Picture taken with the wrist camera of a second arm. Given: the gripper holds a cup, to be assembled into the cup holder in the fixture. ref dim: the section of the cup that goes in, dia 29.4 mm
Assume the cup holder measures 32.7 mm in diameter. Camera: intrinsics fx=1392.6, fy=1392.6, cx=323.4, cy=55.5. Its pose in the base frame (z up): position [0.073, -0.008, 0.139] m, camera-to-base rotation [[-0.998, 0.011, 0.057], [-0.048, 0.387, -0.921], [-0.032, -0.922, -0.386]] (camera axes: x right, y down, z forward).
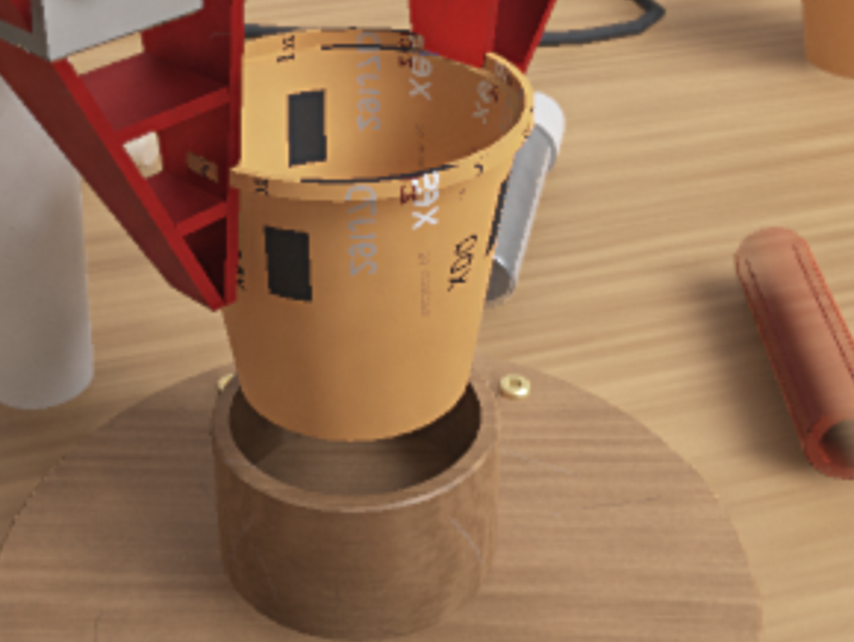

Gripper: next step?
It's lined up and straight, so push it straight in.
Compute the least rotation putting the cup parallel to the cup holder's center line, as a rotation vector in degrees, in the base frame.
[0, 0, 0]
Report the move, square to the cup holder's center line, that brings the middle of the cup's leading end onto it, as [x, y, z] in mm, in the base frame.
[0.0, 0.0, 0.0]
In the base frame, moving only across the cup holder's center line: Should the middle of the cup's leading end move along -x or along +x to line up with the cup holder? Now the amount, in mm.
0.0 mm
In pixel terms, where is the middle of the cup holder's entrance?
(354, 410)
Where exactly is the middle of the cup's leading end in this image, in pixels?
(353, 367)
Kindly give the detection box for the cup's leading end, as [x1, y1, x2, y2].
[238, 304, 468, 440]
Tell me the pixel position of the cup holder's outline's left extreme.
(228, 413)
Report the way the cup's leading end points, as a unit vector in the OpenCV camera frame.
[0.03, 0.92, 0.39]
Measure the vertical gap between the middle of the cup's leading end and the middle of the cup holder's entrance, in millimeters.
6.7 mm
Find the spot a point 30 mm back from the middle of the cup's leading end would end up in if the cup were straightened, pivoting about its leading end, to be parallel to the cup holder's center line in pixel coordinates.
(347, 157)
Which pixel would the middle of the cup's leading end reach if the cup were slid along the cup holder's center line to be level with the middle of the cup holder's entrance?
(354, 410)
